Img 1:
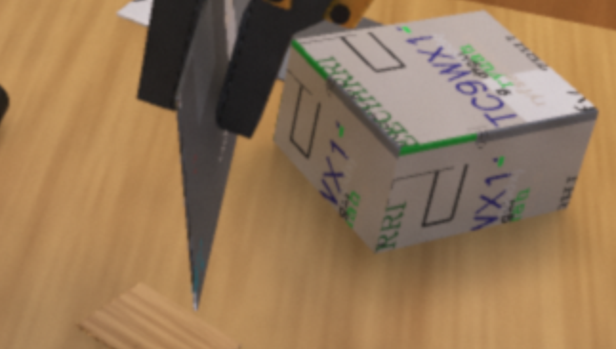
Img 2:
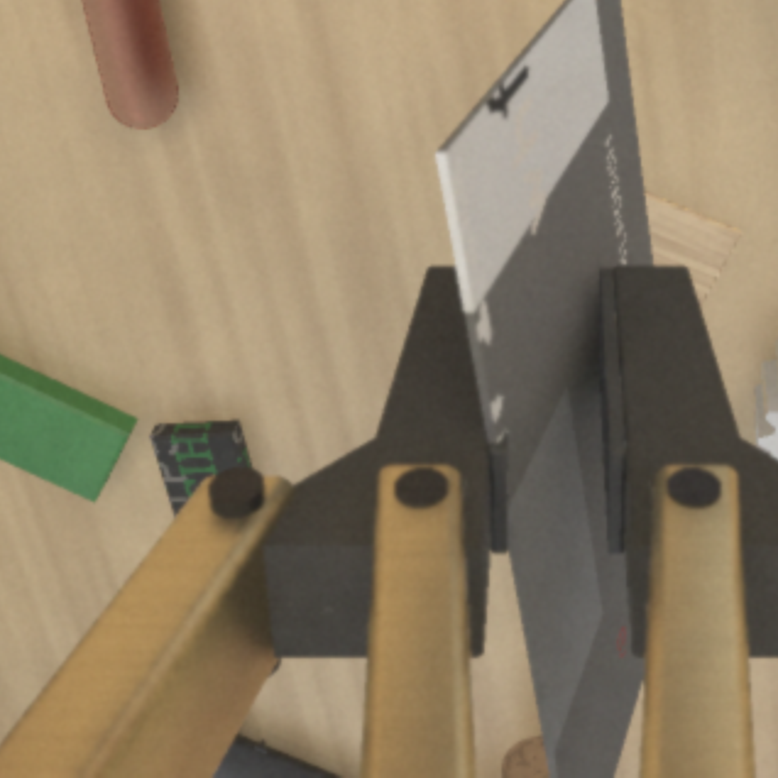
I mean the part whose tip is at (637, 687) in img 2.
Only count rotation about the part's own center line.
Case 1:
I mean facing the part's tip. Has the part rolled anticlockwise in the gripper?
yes
